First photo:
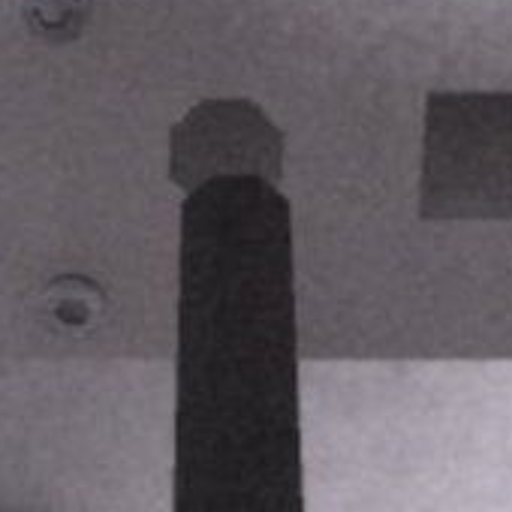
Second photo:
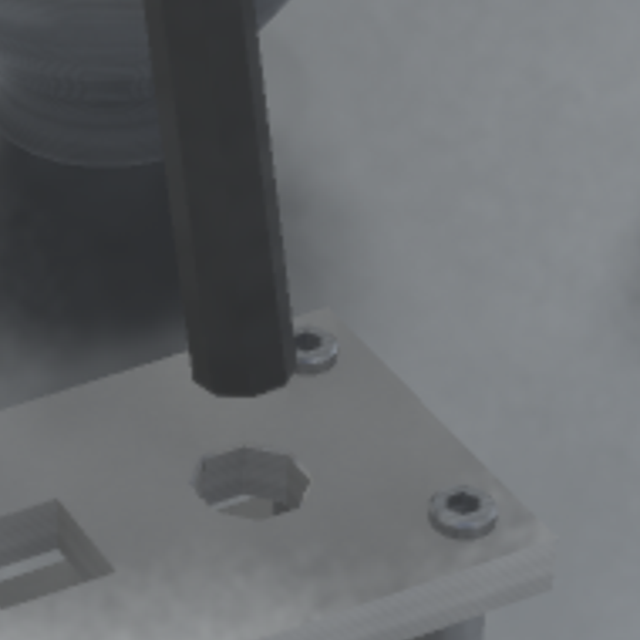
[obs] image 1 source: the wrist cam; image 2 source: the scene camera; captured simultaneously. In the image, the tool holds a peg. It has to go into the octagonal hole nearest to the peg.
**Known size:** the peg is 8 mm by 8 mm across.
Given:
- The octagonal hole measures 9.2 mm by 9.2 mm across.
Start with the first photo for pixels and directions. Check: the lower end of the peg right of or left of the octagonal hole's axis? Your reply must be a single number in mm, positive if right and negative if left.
+0.8
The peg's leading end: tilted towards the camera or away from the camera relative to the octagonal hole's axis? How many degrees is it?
14.5° towards
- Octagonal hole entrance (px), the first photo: (225, 157)
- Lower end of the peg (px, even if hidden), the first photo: (235, 215)
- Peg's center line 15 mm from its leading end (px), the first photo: (236, 353)
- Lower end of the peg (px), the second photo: (245, 378)
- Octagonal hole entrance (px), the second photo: (251, 480)
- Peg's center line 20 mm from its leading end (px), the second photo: (218, 157)
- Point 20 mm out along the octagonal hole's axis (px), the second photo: (257, 292)
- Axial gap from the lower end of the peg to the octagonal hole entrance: 11.3 mm
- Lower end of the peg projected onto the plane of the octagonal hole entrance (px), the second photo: (242, 483)
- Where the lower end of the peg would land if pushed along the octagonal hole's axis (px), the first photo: (236, 157)
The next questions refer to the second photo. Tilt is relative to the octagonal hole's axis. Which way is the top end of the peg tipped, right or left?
It's tipped left.
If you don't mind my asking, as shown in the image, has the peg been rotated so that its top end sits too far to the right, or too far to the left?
Its top end sits 7.8° too far to the left.
